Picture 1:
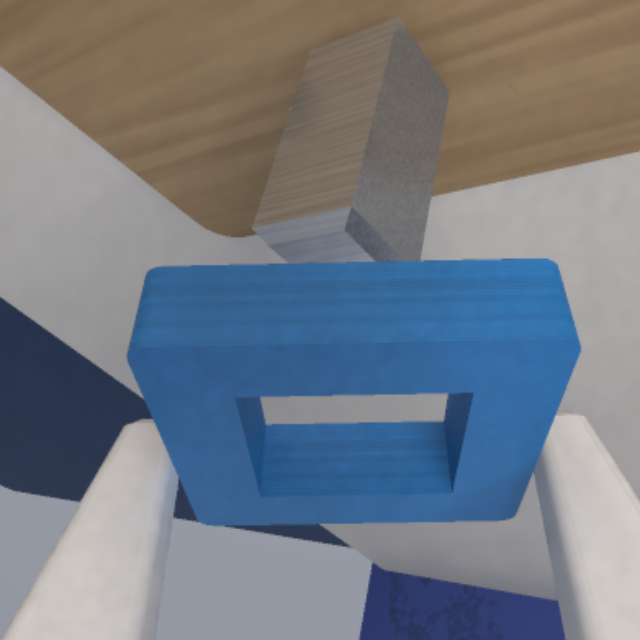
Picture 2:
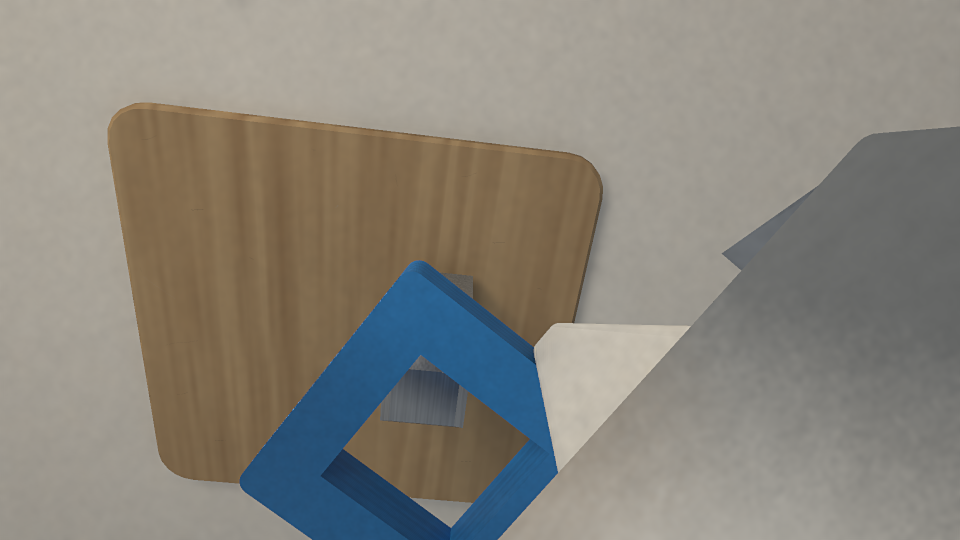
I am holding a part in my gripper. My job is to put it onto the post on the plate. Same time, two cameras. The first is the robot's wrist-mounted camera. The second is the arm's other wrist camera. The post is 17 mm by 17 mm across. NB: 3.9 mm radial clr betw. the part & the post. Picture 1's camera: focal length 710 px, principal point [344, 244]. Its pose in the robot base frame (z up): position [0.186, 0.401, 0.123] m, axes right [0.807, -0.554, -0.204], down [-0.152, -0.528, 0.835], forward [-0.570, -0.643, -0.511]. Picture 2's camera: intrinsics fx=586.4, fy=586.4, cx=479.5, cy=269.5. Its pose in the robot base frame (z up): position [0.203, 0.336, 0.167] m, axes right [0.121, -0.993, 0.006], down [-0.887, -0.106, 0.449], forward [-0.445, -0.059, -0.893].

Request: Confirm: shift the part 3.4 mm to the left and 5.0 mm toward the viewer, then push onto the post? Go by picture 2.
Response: No. That move goes the wrong way. Swing the part's tail end 2° to the right and 16° away from the viewer, pivoting on its leading end. Turn it 32° anticlockwise, as seen from its tail end. Move the part 3.4 mm to the left and 5.0 mm away from the viewer. Then push it straight on.

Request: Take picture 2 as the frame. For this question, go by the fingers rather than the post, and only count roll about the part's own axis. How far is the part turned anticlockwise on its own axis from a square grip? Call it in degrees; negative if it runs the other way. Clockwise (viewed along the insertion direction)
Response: 0

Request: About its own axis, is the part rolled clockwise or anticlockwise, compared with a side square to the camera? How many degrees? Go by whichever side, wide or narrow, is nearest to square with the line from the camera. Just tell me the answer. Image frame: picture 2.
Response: clockwise, 30°
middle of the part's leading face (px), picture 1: [353, 374]
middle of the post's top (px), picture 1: [332, 263]
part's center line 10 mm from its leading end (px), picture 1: [355, 448]
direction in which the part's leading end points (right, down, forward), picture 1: [-0.01, -0.74, 0.68]
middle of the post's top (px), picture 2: [424, 397]
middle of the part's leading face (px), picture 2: [439, 434]
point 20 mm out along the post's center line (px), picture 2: [414, 476]
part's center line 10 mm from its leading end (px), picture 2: [434, 464]
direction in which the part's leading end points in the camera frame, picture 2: [0.00, -0.18, 0.98]
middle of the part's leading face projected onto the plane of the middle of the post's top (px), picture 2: [443, 378]
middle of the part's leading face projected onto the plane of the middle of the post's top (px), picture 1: [375, 271]

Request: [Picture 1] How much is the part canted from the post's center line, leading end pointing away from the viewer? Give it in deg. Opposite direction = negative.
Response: 13

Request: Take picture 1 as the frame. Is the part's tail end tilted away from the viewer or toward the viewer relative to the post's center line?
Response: toward
